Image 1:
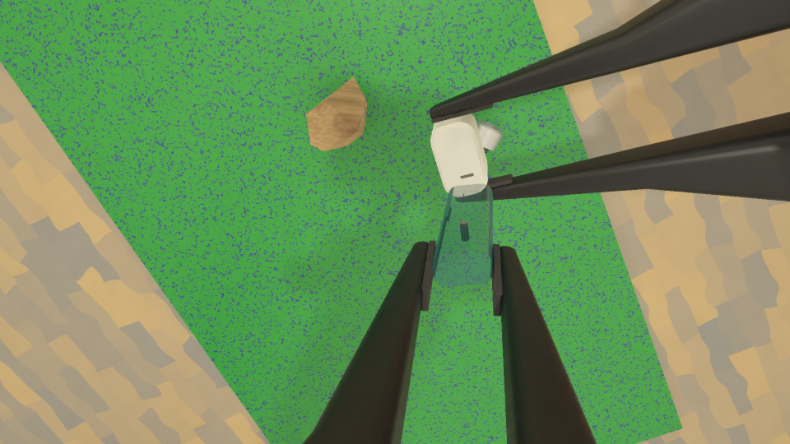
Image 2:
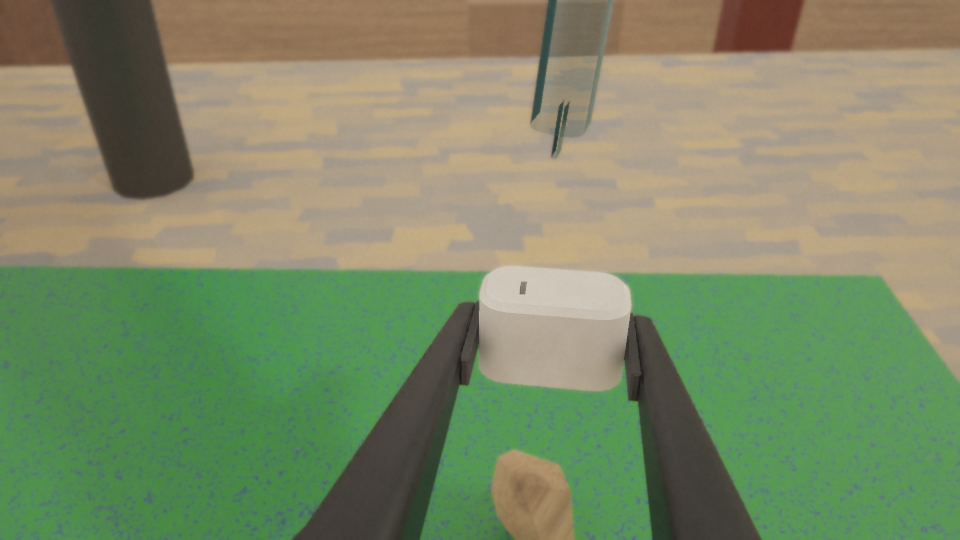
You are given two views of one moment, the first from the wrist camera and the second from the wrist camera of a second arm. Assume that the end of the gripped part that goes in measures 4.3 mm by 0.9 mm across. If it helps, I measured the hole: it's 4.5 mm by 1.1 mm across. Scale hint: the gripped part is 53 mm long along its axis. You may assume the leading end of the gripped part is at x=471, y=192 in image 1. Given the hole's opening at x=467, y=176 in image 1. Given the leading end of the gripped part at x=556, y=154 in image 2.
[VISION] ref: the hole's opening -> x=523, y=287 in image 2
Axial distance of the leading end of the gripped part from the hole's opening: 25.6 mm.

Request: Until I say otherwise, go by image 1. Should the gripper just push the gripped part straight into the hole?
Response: Not yet. Swing the gripped part's rear end 5.0 deg farther from the camera, pivoting on its tip. Turn it 9.5 deg counterclockwise, as seen from its rear end. Move the gripped part 1.5 mm left and 4.8 mm farther from the camera. Then guide it straight in.

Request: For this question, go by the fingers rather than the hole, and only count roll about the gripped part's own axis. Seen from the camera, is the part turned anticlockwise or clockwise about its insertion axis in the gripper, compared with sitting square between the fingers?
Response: Anticlockwise
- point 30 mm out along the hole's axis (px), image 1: x=465, y=213
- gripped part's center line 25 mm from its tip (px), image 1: x=467, y=222
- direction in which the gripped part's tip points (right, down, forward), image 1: [0.16, -0.35, 0.92]
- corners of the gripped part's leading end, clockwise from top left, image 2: x=556, y=149, x=561, y=150, x=555, y=159, x=550, y=158
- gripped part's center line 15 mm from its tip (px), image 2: x=572, y=54
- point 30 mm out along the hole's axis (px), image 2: x=531, y=119
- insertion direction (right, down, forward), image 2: [-0.01, 0.87, 0.49]
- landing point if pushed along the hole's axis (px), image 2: x=546, y=298
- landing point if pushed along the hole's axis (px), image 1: x=472, y=162

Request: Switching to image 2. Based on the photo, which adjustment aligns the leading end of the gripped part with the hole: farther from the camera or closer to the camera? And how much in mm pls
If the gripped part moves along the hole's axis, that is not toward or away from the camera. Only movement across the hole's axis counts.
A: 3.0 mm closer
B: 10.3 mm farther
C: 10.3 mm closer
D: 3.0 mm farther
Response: D
